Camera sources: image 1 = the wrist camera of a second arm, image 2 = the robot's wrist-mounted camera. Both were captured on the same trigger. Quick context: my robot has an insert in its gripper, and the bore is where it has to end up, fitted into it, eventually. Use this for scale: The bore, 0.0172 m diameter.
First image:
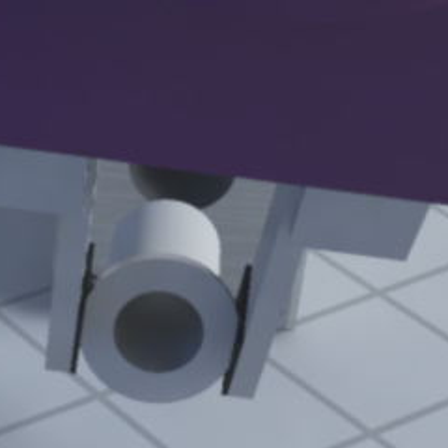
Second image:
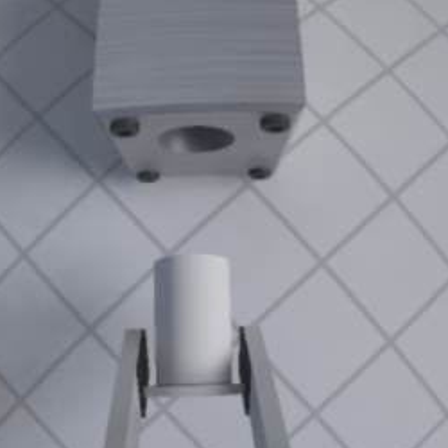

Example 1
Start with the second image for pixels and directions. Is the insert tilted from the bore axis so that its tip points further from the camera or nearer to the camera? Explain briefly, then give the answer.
If it were straight, the insert would be seen about 84° from end-on
It's seen about 77° from end-on
Its tail end leans 84 - 77 = 7° nearer to the camera, so its tip points further from the camera
So: Further
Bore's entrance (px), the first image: (183, 164)
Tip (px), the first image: (164, 251)
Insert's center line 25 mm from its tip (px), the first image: (159, 324)
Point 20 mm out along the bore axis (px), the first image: (177, 226)
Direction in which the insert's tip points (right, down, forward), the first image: [0.15, -0.51, 0.85]
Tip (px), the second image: (191, 263)
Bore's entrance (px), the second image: (196, 140)
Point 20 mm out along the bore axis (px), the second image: (197, 227)
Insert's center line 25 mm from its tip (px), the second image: (194, 381)
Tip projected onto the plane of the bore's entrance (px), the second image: (189, 140)
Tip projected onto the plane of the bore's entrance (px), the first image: (173, 162)

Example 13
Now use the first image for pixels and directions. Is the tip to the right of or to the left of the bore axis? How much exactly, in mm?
Left, 1.5 mm

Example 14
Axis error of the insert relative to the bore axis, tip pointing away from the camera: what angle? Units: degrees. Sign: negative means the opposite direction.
7

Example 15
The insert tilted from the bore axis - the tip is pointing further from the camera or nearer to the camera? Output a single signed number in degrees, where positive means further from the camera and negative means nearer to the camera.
7
